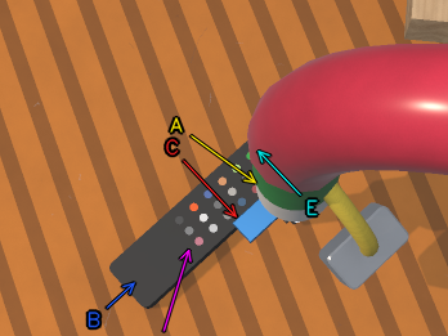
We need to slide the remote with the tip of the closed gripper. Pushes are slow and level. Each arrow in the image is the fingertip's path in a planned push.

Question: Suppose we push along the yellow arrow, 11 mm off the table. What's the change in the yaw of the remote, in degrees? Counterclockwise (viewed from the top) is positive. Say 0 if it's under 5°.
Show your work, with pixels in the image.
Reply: The push goes from [191, 136] to [255, 182].
In the image, it goes mostly right.
The center of mass is at [208, 216].
The push's line passes above the center of mass.
Pushing right, above the center of mass, turns it clockwise.
Answer: -22
